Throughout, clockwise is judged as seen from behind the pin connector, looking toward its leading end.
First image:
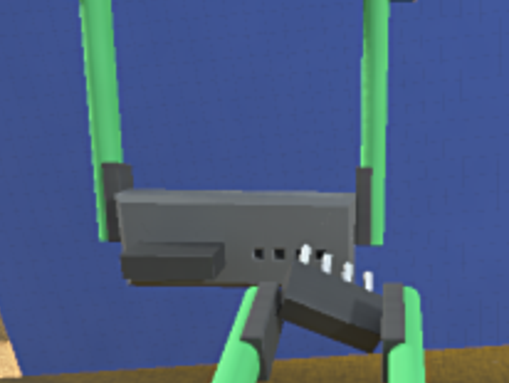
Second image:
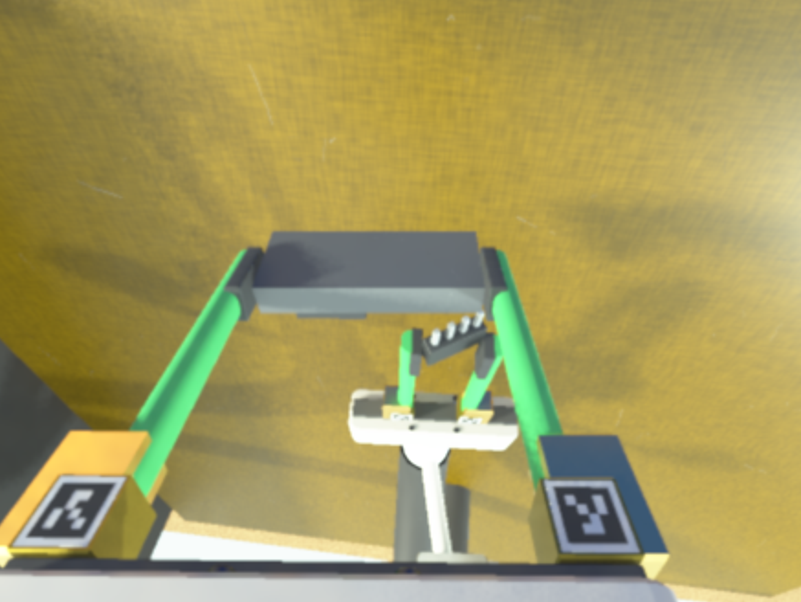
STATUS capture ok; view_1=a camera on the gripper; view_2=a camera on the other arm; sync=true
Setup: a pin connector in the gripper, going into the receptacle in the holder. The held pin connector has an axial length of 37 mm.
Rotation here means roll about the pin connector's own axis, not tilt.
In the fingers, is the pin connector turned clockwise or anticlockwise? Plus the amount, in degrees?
27.5° clockwise
